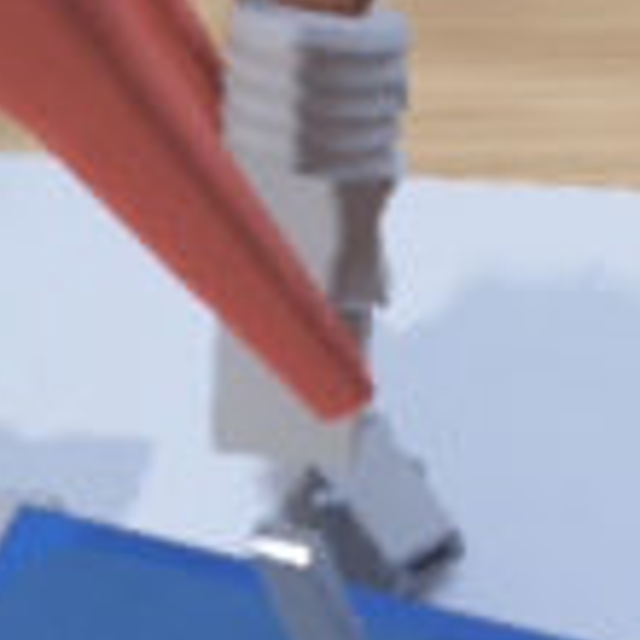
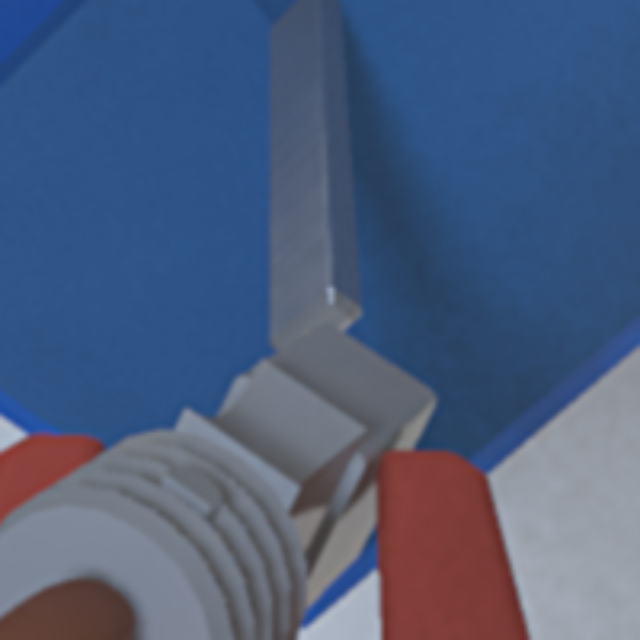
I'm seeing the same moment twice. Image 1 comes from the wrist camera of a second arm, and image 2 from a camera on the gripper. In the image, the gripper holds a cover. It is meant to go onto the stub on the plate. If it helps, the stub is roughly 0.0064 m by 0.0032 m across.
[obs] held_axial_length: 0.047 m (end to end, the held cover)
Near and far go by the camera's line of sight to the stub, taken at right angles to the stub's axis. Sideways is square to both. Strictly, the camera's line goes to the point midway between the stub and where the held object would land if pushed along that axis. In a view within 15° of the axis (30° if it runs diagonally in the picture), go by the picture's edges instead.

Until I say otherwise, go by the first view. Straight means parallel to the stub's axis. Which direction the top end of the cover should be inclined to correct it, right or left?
It should be inclined to the left.
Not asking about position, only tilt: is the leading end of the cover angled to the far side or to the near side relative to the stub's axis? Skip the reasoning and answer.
near side
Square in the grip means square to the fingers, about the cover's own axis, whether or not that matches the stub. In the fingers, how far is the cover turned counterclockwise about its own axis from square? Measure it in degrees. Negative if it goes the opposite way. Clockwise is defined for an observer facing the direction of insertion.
-25
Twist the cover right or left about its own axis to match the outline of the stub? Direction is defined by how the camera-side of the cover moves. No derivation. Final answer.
left
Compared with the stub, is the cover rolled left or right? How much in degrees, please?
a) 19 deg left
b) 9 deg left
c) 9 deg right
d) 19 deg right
d
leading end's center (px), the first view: (286,439)
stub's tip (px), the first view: (282,536)
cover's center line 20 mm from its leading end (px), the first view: (305,205)
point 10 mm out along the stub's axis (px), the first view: (255,472)
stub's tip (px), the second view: (316,333)
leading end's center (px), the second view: (340,438)
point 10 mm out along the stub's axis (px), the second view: (319,437)
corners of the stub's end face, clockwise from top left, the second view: (278,349), (331,301), (354,318), (301,366)
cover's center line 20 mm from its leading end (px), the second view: (214,543)
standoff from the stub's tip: 14.0 mm
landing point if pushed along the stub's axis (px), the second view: (333,292)
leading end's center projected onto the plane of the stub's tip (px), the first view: (322,531)
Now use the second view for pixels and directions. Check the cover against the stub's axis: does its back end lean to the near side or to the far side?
near side
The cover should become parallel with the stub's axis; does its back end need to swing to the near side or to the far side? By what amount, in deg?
27 deg to the far side
